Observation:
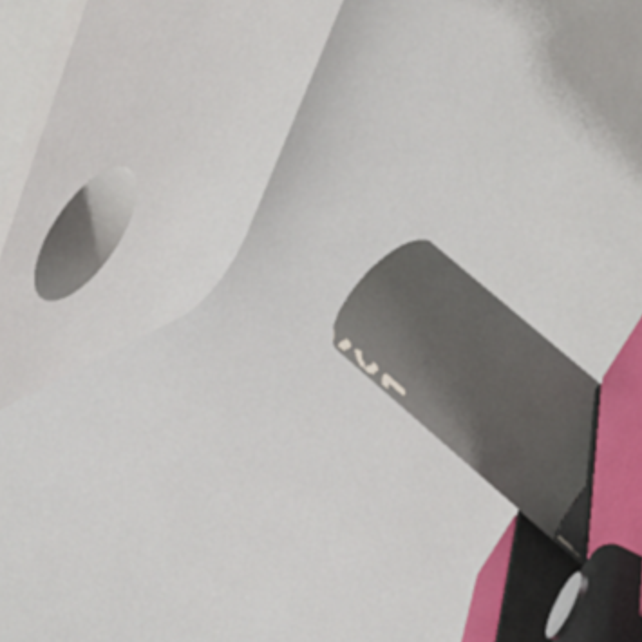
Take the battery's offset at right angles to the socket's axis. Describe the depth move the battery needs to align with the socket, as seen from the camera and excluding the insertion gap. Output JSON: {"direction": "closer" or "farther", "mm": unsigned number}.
{"direction": "closer", "mm": 7.0}
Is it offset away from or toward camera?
Away
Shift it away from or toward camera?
Toward
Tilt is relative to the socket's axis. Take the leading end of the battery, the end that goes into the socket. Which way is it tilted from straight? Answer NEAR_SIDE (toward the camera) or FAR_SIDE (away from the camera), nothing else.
FAR_SIDE
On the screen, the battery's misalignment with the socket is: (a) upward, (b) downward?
(a) upward
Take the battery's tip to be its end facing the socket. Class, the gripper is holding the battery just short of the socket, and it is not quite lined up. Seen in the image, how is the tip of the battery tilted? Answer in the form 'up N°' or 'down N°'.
up 10°
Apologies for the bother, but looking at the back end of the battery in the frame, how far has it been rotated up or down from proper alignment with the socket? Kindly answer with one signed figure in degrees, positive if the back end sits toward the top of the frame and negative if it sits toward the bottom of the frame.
-10°
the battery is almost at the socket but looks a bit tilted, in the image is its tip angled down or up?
its tip is angled up.
